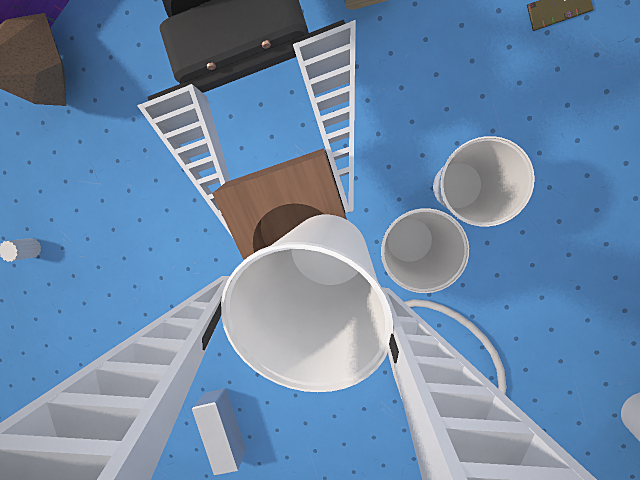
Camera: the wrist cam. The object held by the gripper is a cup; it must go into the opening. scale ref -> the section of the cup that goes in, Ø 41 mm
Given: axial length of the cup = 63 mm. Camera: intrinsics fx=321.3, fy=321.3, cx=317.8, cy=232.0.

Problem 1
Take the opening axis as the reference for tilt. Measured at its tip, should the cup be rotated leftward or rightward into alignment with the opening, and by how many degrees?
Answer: Leftward, 9°
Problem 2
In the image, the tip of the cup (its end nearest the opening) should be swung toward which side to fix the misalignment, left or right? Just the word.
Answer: left
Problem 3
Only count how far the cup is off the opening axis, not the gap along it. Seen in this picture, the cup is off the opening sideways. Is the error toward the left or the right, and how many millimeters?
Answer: Toward the right, 17.2 mm
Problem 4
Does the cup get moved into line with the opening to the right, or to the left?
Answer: left
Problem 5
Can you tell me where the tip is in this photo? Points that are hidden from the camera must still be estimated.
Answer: (327, 251)
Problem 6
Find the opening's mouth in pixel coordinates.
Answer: (296, 245)
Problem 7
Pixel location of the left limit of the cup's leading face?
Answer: (290, 246)
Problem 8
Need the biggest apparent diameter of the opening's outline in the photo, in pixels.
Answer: 87
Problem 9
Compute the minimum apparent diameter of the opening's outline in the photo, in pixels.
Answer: 79
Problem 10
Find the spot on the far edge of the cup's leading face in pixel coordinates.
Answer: (325, 285)
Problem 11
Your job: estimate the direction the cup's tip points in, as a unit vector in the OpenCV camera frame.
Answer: [0.16, -0.35, 0.92]
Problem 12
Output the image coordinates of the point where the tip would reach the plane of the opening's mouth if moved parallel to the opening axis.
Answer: (327, 246)
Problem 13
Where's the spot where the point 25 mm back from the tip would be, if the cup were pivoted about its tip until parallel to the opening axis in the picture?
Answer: (329, 274)
